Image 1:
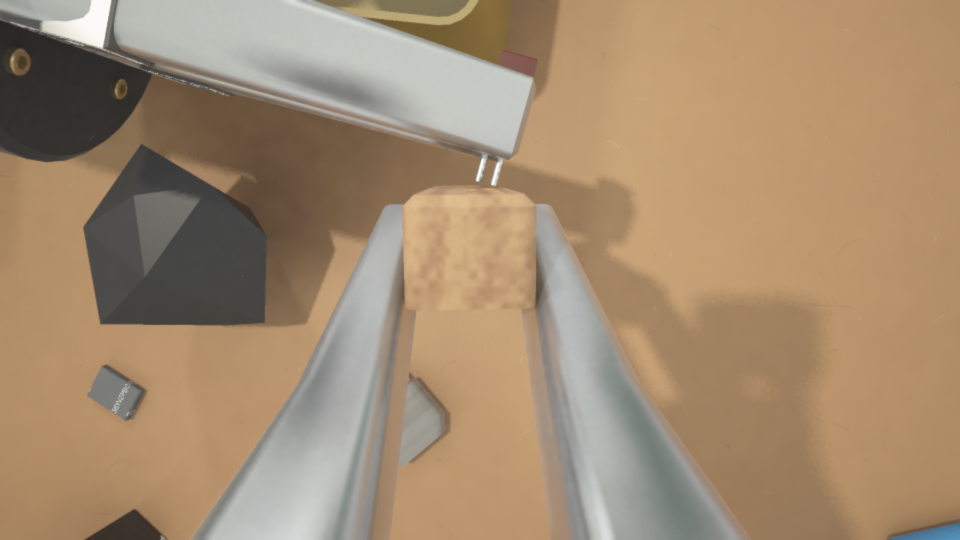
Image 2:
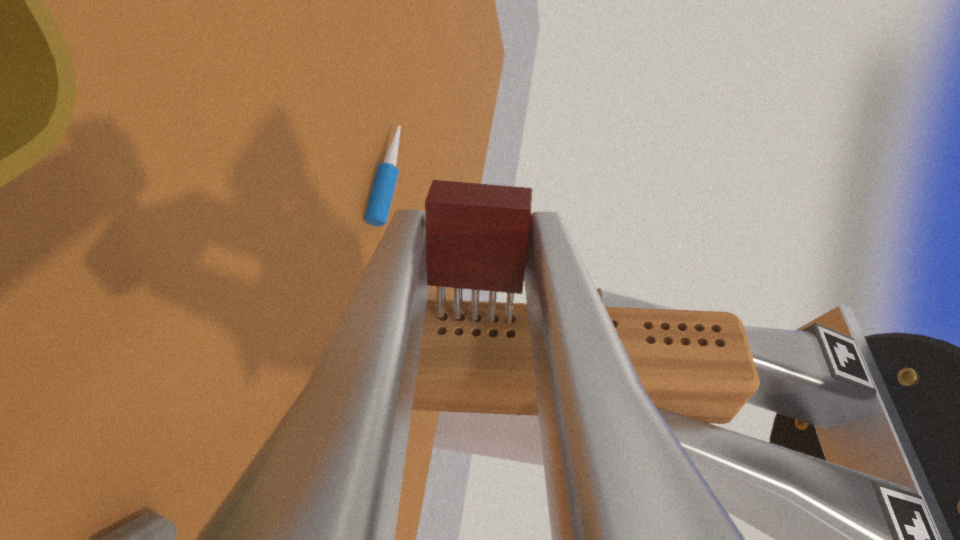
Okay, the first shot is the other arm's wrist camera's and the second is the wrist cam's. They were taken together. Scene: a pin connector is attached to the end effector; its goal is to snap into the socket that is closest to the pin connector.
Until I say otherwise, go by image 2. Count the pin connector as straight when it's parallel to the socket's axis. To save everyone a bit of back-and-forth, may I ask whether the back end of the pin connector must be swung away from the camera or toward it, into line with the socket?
Toward
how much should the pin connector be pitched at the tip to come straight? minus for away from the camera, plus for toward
-15.5°
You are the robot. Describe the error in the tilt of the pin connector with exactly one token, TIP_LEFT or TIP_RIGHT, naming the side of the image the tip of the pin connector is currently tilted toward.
TIP_LEFT
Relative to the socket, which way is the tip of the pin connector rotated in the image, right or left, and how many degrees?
Left, 1.5 degrees
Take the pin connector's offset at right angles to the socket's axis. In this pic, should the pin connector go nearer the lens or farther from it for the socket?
Nearer
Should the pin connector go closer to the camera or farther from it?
Closer
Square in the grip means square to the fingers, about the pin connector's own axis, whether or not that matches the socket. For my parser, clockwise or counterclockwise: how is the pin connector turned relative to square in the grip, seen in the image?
clockwise
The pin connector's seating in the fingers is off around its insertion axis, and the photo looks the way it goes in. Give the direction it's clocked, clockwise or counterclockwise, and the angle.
clockwise, 5.4°
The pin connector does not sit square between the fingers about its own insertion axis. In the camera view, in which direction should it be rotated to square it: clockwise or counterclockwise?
Counterclockwise
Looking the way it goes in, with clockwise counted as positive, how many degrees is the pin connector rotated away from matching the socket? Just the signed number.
+3.6
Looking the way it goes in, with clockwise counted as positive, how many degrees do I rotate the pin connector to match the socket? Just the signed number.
-3.6
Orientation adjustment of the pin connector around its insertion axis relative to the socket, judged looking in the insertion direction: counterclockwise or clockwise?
counterclockwise
